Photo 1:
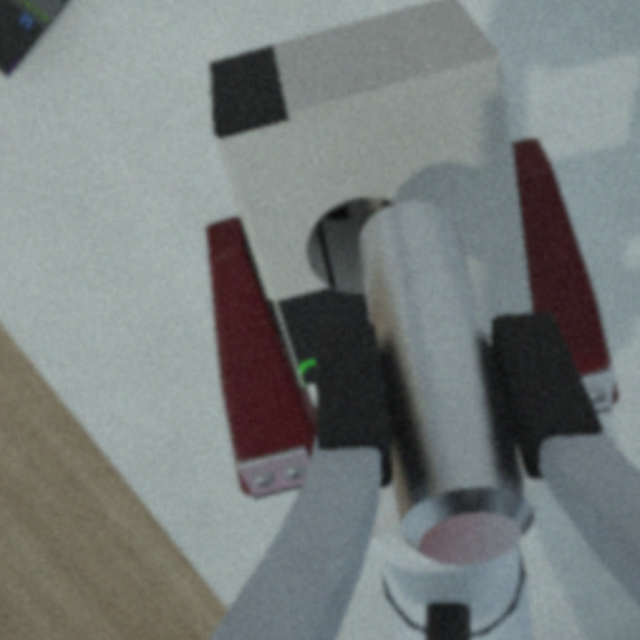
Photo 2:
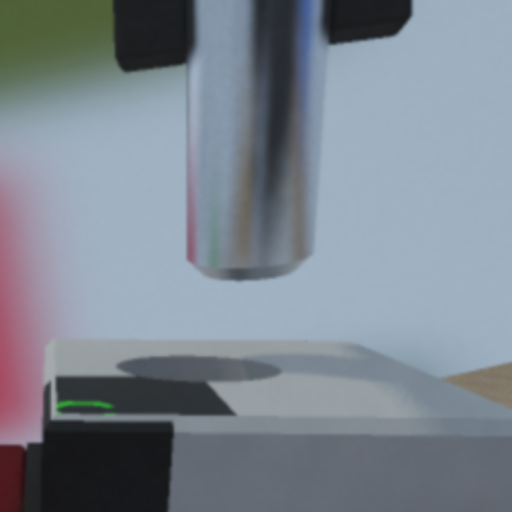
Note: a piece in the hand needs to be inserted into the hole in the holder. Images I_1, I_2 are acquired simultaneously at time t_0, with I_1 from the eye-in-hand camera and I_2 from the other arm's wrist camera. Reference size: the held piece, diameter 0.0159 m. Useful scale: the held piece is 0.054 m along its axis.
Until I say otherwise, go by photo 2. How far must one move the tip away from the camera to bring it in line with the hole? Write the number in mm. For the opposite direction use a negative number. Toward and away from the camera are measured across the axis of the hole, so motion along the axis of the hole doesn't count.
-9.7
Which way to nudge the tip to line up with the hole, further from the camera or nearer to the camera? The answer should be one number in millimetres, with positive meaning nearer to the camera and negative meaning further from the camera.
+9.7
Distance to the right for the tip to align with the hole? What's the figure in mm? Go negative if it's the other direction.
-5.3
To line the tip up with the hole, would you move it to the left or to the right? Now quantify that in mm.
5.3 mm left
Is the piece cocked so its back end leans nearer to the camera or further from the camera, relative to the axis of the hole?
Nearer
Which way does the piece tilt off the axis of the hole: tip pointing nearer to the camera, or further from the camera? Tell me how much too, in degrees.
9° further
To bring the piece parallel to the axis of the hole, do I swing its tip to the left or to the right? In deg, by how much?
4° left
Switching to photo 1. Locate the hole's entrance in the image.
[363, 246]
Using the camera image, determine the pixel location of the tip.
[406, 231]
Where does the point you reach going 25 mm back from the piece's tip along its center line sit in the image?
[431, 351]
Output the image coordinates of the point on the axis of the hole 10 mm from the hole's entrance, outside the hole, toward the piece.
[373, 279]
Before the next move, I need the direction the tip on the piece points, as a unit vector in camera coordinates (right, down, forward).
[-0.05, -0.68, 0.73]
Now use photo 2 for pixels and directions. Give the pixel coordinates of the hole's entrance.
[197, 367]
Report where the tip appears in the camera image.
[248, 270]
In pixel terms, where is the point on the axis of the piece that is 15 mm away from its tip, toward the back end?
[253, 143]
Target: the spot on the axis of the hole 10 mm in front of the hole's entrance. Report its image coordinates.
[203, 284]
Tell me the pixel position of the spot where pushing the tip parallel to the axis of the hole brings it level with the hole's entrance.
[240, 357]
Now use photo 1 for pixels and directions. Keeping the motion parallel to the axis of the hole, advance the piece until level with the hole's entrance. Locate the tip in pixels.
[393, 196]
